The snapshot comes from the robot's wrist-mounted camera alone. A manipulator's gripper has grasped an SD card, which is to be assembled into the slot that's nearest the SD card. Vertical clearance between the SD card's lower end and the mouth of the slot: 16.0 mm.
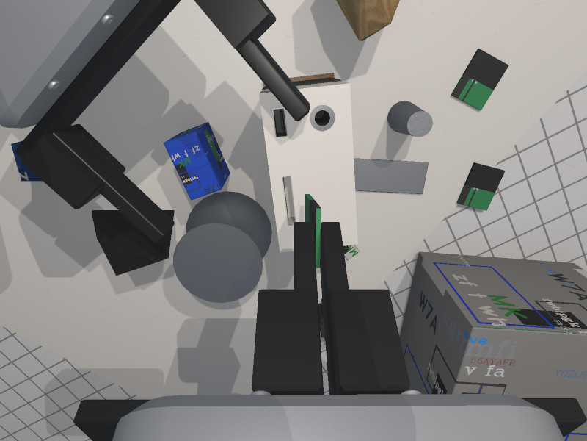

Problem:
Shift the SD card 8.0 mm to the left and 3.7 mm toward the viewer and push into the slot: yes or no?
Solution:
No. Swing the SD card's rear end 5 degrees to the left and 8 degrees away from the viewer, pivoting on its leading end. Twist it 6 degrees anticlockwise, as seen from its rear end. Then make that move, and push it straight in.

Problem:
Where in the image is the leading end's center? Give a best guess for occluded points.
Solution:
(307,219)

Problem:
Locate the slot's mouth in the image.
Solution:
(289,202)

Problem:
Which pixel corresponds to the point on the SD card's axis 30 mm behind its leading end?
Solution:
(317,237)

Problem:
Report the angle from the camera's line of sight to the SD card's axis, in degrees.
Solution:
15 degrees

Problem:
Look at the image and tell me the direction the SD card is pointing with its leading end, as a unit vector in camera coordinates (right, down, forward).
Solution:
[-0.10, -0.23, 0.97]

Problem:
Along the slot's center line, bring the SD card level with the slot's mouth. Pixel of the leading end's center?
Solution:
(305,208)

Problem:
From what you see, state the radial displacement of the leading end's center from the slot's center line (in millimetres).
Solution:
8.8 mm
